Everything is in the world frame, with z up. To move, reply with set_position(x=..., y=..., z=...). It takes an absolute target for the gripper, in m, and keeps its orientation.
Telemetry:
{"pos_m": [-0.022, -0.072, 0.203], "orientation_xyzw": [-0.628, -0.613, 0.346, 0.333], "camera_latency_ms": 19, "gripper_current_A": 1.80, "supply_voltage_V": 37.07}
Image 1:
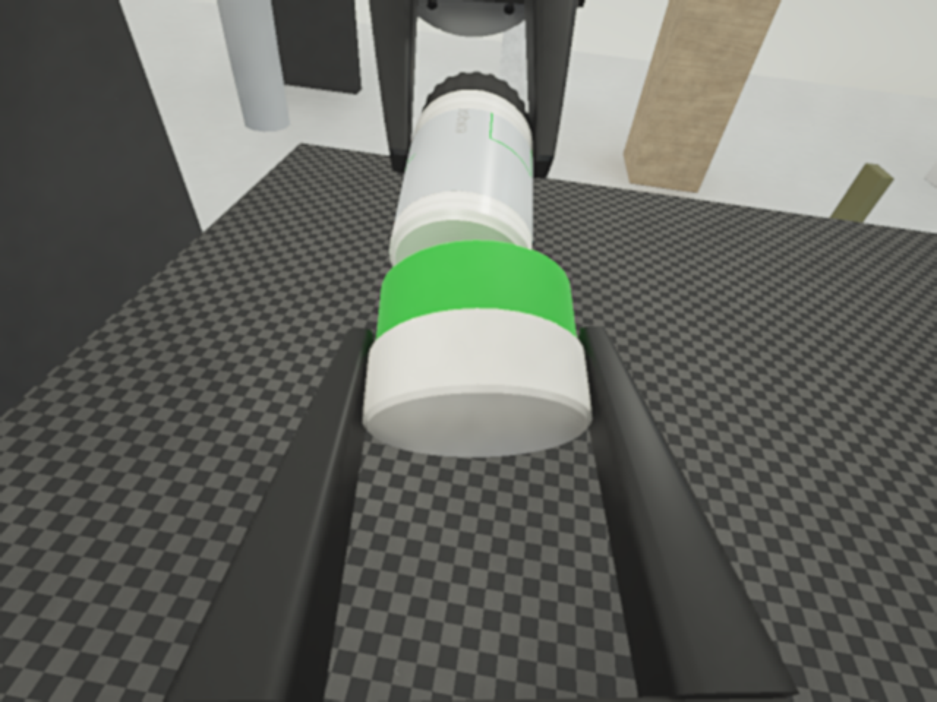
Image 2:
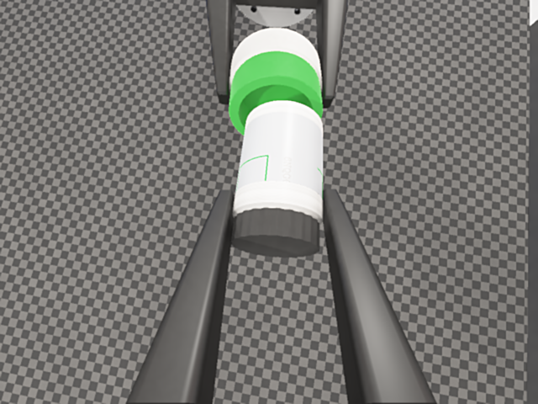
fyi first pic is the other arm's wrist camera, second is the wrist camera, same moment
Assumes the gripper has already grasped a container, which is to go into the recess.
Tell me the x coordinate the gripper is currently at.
-0.022 m
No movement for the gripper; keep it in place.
set_position(x=-0.022, y=-0.072, z=0.203)
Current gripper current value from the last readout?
1.80 A
